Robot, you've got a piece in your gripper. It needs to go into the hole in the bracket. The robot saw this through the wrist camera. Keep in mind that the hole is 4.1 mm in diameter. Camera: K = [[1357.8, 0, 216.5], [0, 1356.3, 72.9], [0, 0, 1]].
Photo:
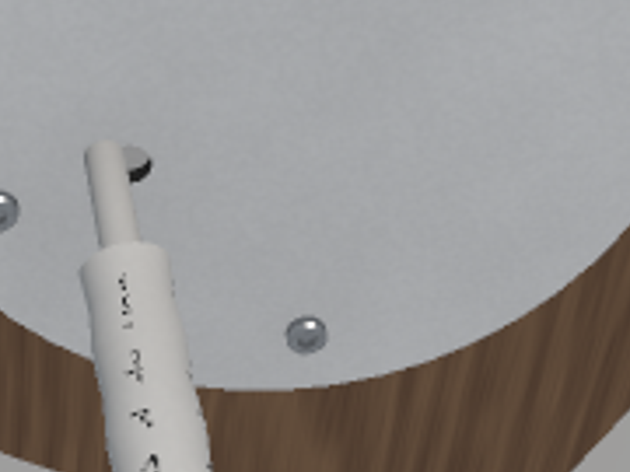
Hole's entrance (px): (129, 164)
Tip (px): (103, 152)
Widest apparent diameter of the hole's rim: 45 px
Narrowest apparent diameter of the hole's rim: 37 px
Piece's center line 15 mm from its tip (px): (130, 296)
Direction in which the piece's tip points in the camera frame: [-0.20, -0.75, 0.63]
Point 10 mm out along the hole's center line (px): (131, 230)
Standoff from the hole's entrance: 2.3 mm
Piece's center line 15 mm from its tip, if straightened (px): (103, 257)
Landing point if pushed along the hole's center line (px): (103, 138)
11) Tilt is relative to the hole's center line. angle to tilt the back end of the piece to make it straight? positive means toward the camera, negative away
+19°
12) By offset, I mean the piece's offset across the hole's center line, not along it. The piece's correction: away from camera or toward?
Away from the camera.
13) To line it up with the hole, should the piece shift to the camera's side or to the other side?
the other side
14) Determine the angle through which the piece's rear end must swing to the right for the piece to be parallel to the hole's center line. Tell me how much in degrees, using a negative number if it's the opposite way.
-8
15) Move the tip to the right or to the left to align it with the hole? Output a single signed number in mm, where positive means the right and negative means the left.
2.3
